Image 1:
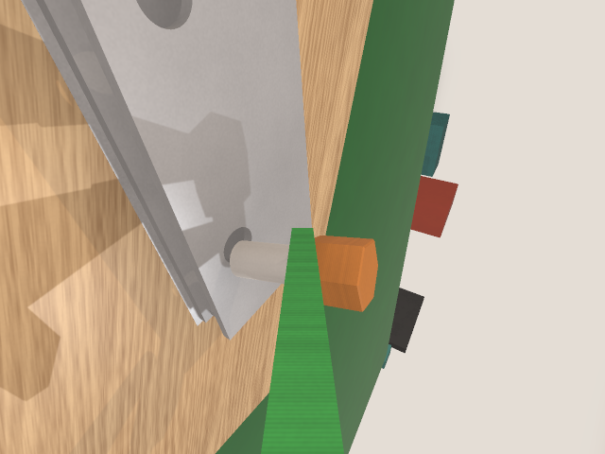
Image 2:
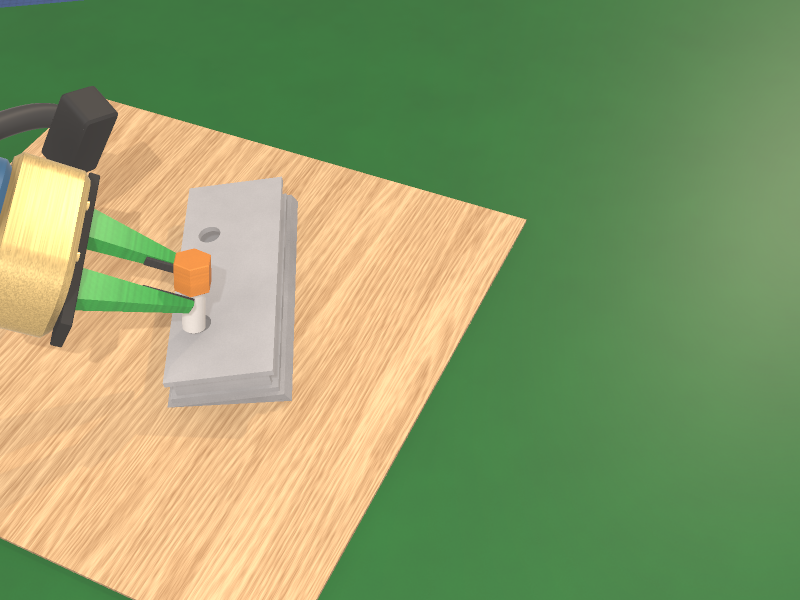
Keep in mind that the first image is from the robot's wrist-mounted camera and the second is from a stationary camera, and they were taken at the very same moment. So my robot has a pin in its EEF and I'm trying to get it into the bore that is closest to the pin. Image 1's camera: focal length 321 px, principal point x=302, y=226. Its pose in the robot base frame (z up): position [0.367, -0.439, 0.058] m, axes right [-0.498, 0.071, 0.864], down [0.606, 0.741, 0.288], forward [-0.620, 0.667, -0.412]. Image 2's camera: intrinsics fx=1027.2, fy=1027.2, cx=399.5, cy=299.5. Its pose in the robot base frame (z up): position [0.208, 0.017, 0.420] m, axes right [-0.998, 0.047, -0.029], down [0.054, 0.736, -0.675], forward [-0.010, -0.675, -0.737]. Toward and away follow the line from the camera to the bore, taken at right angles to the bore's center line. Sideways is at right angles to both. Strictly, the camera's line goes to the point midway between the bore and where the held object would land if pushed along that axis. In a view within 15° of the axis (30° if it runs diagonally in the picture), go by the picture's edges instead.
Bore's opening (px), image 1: x=238, y=245
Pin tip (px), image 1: x=240, y=258
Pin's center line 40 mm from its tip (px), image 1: x=351, y=272
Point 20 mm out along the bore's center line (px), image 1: x=284, y=268
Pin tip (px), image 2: x=194, y=327
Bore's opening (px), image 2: x=199, y=323
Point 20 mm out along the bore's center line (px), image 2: x=189, y=299
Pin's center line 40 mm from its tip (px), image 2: x=192, y=267
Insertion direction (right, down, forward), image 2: [0.12, 0.67, 0.73]
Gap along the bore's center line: 2 mm
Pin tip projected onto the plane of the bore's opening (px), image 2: x=194, y=329
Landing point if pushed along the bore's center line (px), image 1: x=236, y=256

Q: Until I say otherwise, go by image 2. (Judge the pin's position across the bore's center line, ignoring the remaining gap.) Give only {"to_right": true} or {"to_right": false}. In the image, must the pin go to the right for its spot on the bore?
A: {"to_right": true}

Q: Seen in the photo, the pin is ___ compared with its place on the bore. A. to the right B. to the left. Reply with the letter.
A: B

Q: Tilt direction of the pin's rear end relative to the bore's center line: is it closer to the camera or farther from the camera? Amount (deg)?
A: Farther, 6°

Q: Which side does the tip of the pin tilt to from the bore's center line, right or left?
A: Left

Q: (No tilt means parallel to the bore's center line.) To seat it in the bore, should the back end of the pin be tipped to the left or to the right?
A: left

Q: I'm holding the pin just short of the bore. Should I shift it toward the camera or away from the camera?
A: I should shift it away from the camera.
